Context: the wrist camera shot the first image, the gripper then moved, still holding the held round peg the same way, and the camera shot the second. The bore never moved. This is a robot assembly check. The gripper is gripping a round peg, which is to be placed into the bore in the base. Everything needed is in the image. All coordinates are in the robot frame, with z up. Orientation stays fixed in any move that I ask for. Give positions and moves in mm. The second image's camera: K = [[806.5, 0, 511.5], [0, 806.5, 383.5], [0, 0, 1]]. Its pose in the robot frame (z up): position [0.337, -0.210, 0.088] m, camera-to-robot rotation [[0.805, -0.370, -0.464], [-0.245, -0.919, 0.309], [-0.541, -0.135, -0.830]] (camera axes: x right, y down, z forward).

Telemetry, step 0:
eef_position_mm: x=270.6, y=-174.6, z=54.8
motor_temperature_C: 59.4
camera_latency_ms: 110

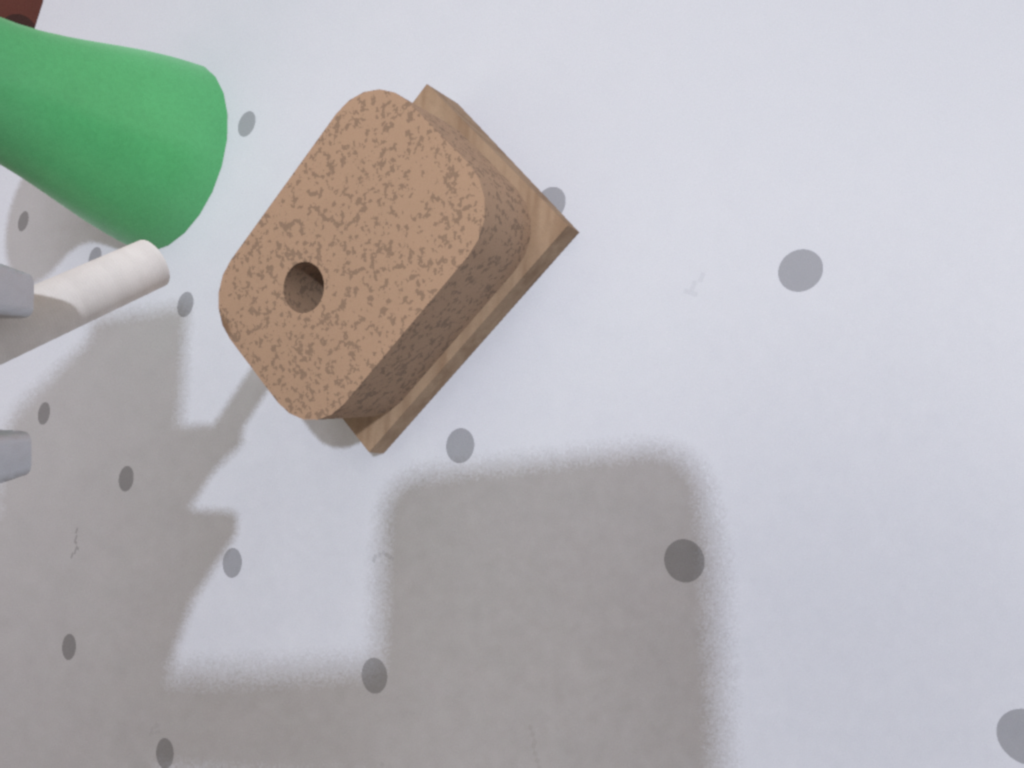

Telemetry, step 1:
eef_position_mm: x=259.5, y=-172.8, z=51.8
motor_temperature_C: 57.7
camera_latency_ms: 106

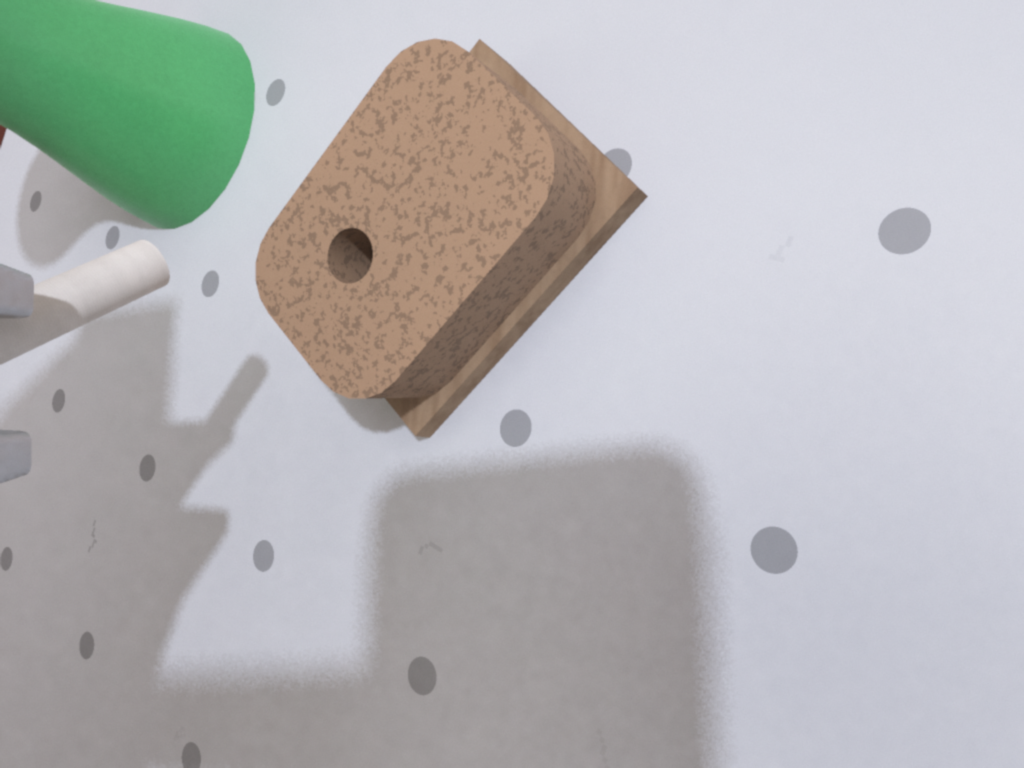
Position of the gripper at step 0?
x=270.6, y=-174.6, z=54.8
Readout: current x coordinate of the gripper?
259.5 mm
